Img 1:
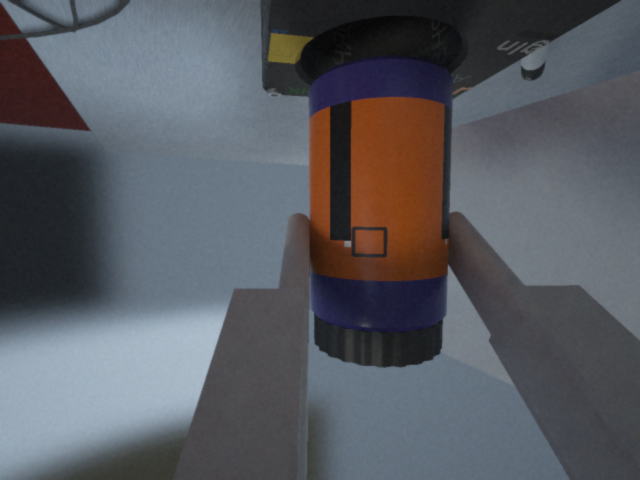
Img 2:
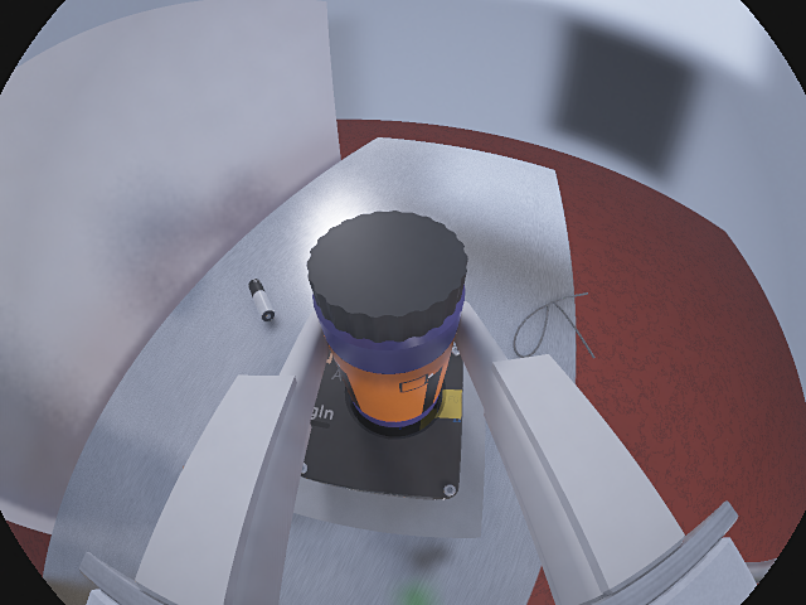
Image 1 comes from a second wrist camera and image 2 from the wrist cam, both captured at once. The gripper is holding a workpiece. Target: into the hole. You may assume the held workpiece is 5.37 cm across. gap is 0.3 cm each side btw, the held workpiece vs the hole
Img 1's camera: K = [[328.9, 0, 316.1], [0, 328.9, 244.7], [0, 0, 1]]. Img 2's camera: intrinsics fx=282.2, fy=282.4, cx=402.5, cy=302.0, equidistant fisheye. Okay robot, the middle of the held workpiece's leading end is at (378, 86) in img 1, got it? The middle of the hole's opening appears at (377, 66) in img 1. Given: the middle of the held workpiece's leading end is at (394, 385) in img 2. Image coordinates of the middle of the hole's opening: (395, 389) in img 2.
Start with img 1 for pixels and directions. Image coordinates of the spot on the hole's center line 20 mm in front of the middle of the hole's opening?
(377, 119)
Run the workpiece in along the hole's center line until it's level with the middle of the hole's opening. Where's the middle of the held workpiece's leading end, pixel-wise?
(378, 65)
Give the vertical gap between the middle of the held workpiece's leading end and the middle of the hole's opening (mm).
8 mm
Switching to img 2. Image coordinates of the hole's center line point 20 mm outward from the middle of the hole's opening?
(394, 376)
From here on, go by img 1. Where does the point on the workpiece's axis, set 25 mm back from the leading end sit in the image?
(377, 153)
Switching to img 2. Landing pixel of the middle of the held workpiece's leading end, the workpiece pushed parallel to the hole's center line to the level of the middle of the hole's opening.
(394, 390)
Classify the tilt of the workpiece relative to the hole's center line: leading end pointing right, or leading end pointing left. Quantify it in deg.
0°
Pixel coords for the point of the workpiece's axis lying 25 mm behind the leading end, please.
(393, 366)
